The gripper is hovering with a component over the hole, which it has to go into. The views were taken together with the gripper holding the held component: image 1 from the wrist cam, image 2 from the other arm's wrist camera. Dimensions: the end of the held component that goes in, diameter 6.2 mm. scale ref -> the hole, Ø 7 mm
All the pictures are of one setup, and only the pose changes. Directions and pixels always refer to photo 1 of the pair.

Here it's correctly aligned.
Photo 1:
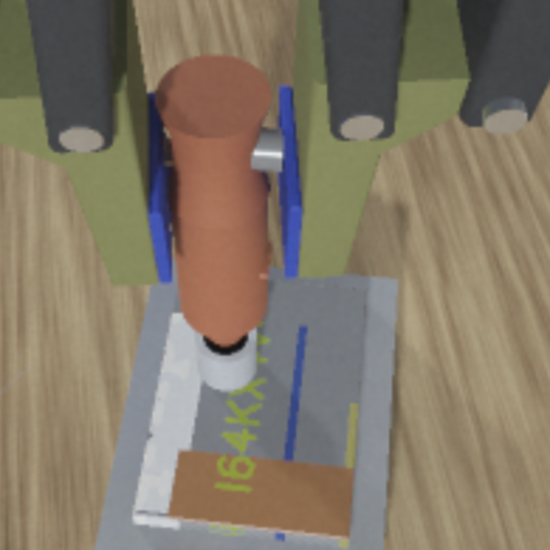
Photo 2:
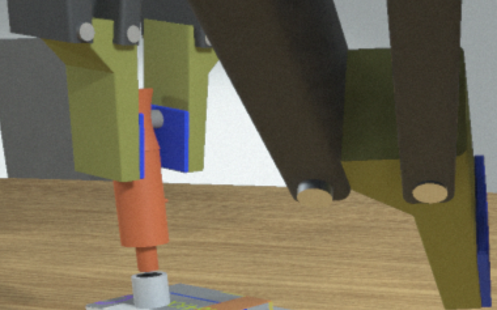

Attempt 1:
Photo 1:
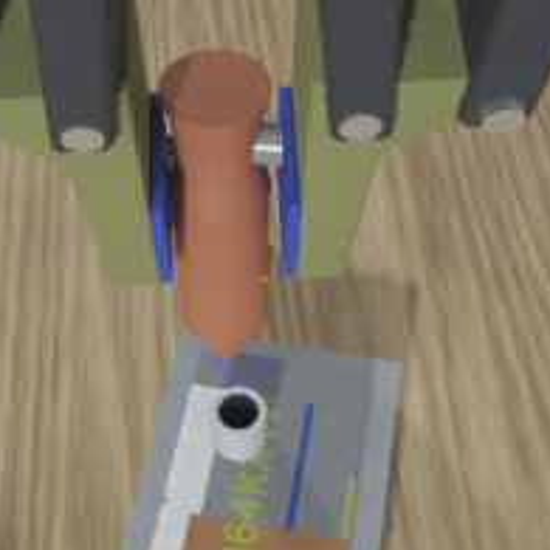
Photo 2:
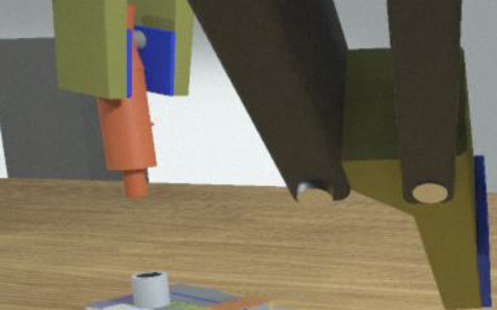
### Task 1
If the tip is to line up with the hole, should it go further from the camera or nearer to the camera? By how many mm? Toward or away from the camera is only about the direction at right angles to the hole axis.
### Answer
further, 0.6 mm

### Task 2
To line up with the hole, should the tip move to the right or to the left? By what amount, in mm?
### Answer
right, 1.8 mm

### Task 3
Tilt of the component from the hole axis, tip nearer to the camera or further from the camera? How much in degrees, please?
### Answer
nearer, 3°
